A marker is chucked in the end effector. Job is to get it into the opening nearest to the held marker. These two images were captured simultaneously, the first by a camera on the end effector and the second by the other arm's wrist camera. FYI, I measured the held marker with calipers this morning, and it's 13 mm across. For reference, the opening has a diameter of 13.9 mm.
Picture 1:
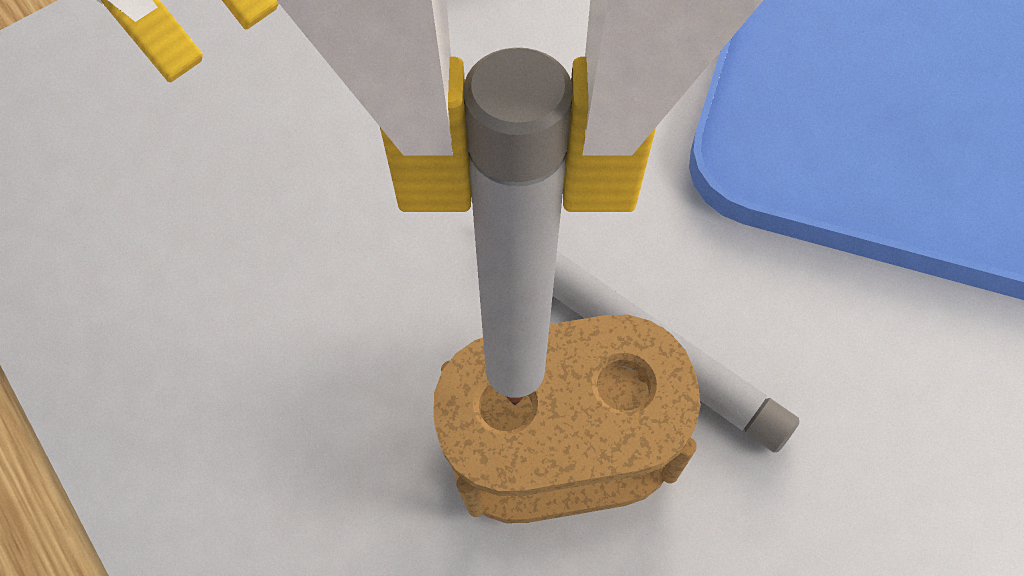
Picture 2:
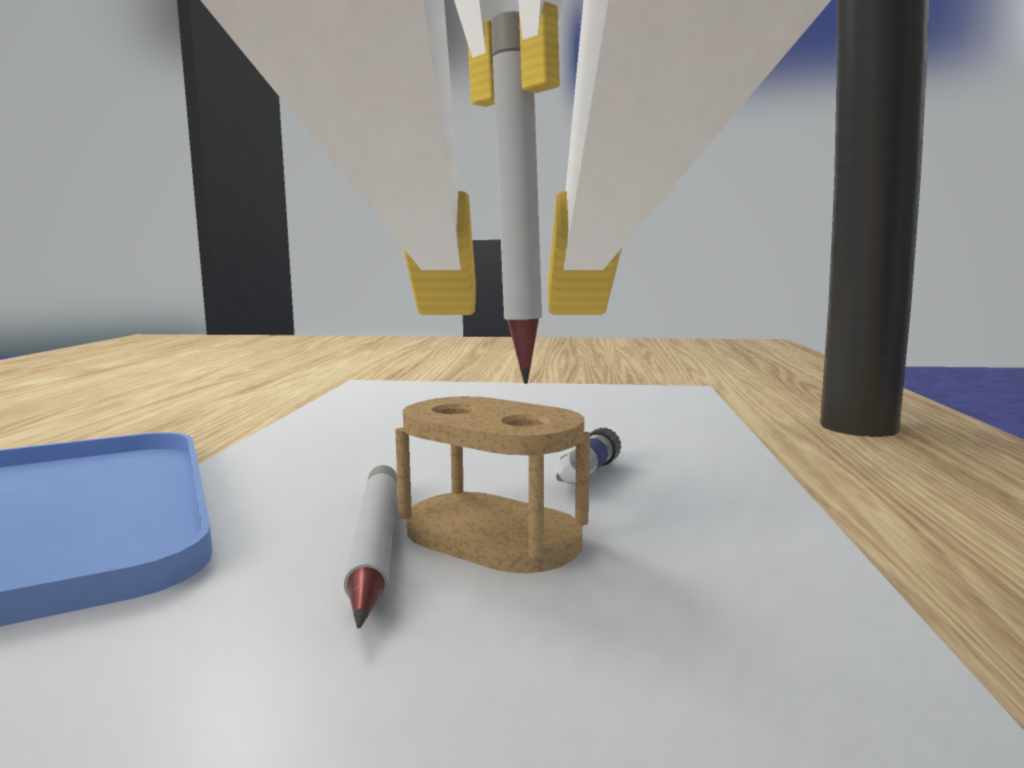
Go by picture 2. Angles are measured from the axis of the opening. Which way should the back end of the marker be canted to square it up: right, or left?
It should be canted right.
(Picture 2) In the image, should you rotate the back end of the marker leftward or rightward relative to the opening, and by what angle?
Rightward, 2°
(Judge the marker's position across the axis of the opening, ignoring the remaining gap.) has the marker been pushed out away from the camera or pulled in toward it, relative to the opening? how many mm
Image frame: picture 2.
pushed out away from the camera, 4.5 mm
